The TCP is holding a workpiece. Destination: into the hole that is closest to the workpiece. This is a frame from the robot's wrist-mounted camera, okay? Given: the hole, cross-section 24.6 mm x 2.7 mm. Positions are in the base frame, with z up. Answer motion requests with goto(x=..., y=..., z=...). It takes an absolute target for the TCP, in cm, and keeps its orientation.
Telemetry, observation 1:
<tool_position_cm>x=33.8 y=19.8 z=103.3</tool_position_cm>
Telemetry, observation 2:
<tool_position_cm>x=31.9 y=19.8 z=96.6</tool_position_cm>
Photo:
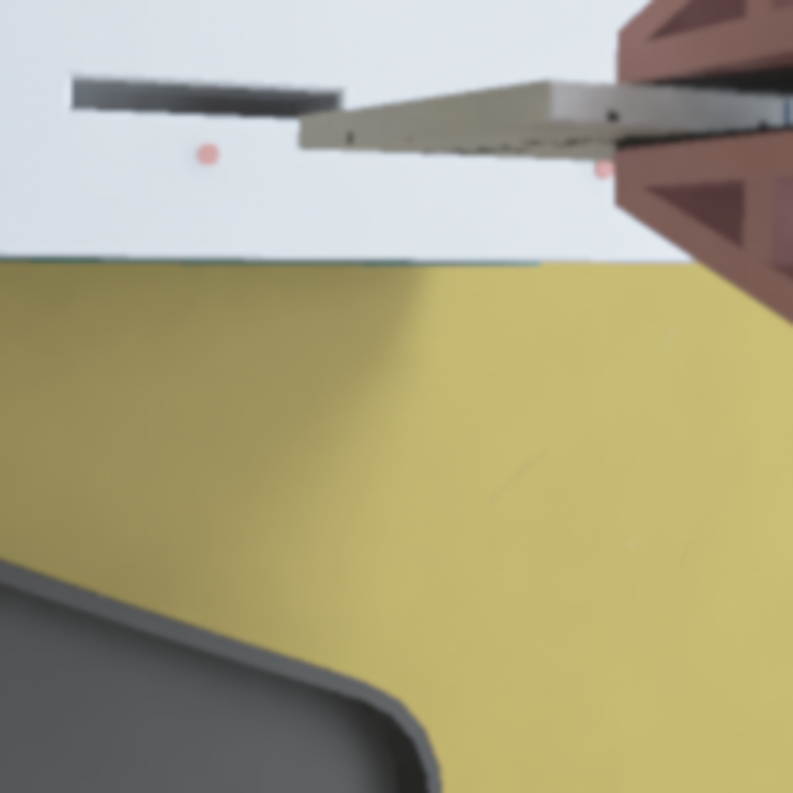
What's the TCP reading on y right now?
19.8 cm

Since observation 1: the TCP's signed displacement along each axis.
x=-1.9 y=0.0 z=-6.7

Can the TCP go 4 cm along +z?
goto(x=31.9, y=19.8, z=100.6)
